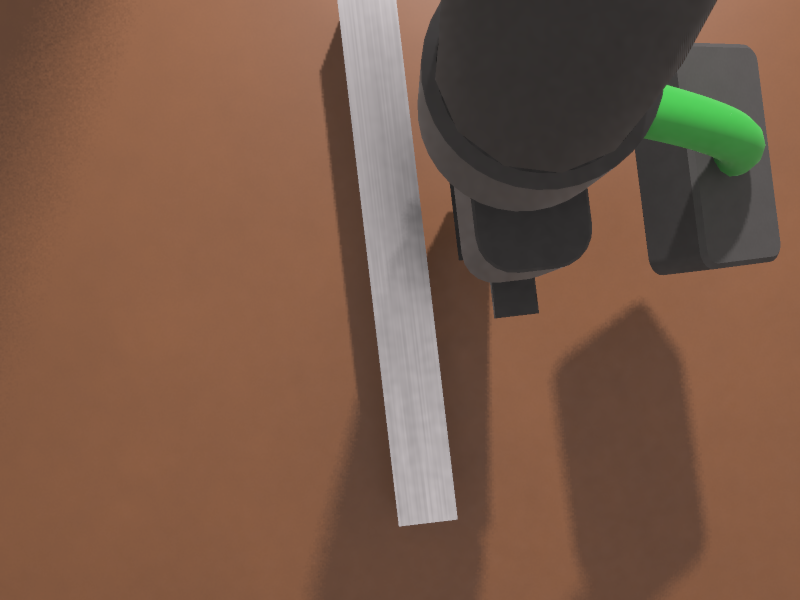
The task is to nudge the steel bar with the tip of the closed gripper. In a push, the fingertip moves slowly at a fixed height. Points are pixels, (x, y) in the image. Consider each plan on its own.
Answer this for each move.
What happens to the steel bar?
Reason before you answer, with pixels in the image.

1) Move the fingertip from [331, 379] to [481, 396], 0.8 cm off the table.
Center of mass: [396, 258]
Looking along the push, its line passes 4.8 cm right of the center of mass.
Pushing on the right turns it counterclockwise.
Answer: It slides, and turns counterclockwise by about 25° (seen from above).

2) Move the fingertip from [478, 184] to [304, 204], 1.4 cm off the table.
Center of mass: [396, 258]
Looking along the push, its line passes 2.4 cm right of the center of mass.
Pushing on the right turns it counterclockwise.
Answer: It slides, and turns counterclockwise by about 30° (seen from above).

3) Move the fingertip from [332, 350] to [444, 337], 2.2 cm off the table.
Center of mass: [396, 258]
Looking along the push, its line passes 3.1 cm right of the center of mass.
Pushing on the right turns it counterclockwise.
Answer: It slides, and turns counterclockwise by about 20° (seen from above).

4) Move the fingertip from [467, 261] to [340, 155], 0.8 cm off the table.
Center of mass: [396, 258]
Looking along the push, its line passes 1.6 cm right of the center of mass.
Pushing on the right turns it counterclockwise.
Answer: It slides, and turns counterclockwise by about 10° (seen from above).

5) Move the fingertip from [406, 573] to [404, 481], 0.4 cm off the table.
Center of mass: [396, 258]
Looking along the push, its line passes 0.1 cm right of the center of mass.
That leaves almost no lever to turn it.
Answer: It slides along with almost no turn.
